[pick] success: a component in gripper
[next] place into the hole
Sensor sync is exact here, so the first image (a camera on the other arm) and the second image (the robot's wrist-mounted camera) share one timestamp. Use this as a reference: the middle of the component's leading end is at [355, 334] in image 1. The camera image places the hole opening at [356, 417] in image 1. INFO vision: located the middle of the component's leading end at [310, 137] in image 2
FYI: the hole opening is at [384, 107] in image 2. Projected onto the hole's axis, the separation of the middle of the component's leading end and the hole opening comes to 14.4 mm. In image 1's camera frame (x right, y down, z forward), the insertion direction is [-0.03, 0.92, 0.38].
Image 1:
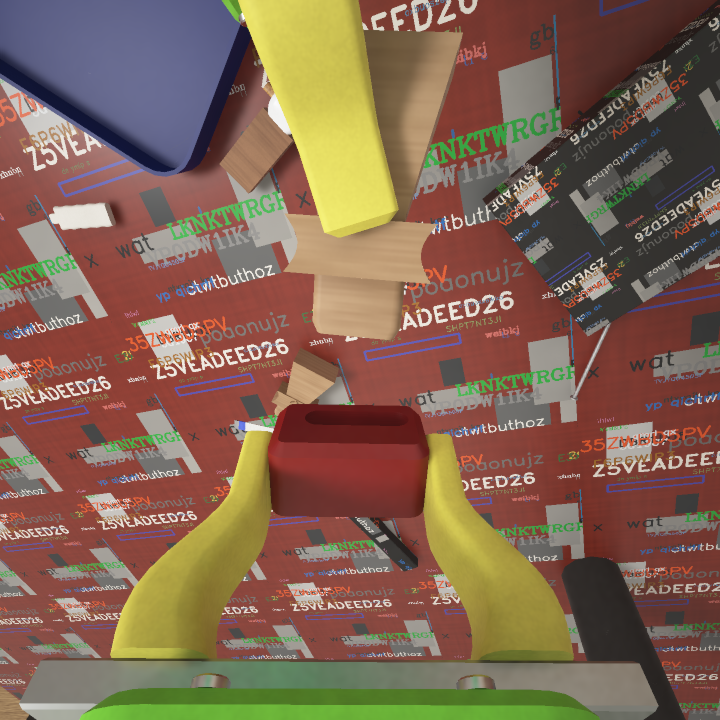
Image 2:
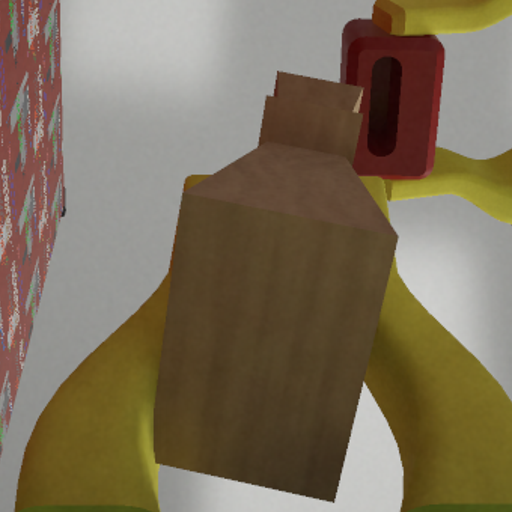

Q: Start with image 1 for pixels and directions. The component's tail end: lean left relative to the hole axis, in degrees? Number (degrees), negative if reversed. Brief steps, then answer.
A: Tip at [355, 334]
50 mm back along its center line: [370, 114]
If it were straight, that would be at [360, 108]
The difference has a component of 10.4 px right
At about 4.66 px/mm, that's 10.4 / 4.66 = 2.2 mm
Its tail end leans asin(2.2 / 50) = 3° that way, so its tip points left
Answer: -3
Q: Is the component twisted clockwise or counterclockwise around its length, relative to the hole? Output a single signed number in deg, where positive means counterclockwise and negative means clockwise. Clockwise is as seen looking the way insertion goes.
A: -8
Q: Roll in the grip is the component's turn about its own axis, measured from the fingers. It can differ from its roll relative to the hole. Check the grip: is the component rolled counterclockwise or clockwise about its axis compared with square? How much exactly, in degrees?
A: clockwise, 9°
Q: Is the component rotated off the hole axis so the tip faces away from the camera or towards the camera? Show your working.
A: If it were straight, the component would be seen about 71° from end-on
It's seen about 77° from end-on
Its tail end leans 77 - 71 = 6° away from the camera, so its tip points towards the camera
Answer: towards
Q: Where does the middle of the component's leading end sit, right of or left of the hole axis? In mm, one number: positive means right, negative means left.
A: -0.8
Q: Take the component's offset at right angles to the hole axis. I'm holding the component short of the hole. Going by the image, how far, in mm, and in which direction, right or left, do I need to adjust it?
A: 0.8 mm, right
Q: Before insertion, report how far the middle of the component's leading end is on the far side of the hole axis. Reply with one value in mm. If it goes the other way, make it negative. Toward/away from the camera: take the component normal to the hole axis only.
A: 16.6
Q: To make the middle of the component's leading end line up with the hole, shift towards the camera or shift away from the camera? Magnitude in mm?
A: towards, 16.6 mm
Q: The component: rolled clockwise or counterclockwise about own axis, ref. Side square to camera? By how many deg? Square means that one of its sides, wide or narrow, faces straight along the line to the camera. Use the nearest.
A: clockwise, 7°
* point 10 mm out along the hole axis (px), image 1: [357, 378]
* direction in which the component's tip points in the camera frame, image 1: [-0.07, 0.96, 0.27]
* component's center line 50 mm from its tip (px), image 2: [277, 291]
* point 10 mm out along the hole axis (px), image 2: [391, 126]
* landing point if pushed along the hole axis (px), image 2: [308, 108]
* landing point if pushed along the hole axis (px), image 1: [354, 386]
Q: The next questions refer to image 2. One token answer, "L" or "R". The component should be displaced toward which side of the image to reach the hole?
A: R
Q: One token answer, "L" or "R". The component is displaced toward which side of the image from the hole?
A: L
